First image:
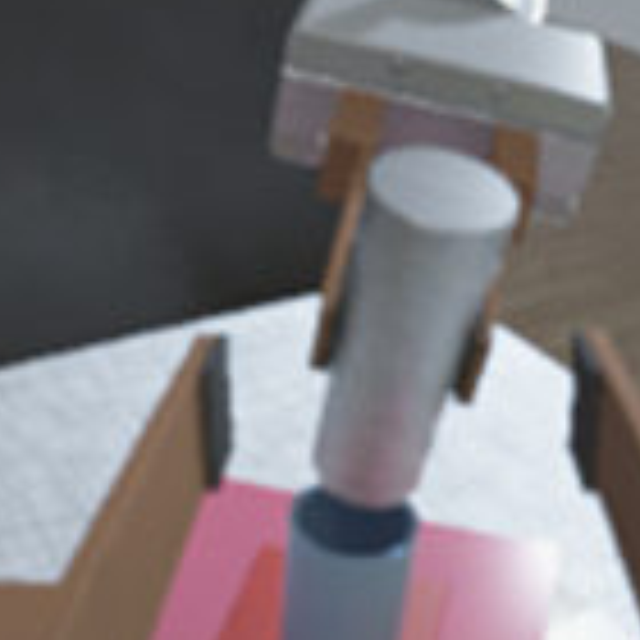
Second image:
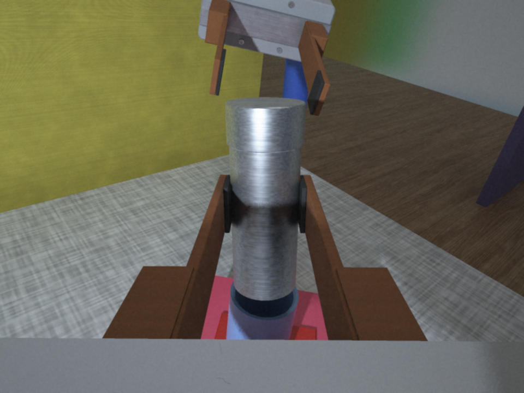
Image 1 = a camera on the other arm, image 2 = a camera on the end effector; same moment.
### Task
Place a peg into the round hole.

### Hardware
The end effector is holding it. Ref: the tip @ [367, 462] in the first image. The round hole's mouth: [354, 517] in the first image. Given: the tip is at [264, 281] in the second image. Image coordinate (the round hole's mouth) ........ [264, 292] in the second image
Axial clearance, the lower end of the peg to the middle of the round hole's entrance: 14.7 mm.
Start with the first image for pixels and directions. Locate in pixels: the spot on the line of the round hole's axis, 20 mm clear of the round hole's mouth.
[361, 459]
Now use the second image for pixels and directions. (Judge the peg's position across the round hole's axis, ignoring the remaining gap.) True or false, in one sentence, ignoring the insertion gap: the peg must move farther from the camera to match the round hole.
True, it must move farther from the camera.
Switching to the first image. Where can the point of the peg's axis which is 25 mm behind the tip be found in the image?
[385, 397]
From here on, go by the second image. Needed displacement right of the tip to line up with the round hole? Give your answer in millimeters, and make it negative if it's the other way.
+1
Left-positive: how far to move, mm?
-1 mm
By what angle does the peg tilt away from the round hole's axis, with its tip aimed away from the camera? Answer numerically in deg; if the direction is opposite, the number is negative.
-10
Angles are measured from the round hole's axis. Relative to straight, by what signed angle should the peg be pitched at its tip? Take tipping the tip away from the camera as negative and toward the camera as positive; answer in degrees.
-10°
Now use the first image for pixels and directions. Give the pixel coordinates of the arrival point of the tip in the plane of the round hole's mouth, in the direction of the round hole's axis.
[362, 504]
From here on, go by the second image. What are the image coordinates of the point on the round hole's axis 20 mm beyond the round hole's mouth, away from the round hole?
[268, 265]
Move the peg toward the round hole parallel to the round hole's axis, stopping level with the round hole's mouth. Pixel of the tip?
[261, 300]
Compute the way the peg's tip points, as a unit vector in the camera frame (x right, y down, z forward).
[0.00, 0.93, 0.37]
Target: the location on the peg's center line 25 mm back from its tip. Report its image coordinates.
[264, 237]
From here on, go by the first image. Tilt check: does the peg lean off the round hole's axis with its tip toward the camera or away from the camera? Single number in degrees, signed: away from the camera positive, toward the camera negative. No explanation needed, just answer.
+11
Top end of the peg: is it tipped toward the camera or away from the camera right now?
toward
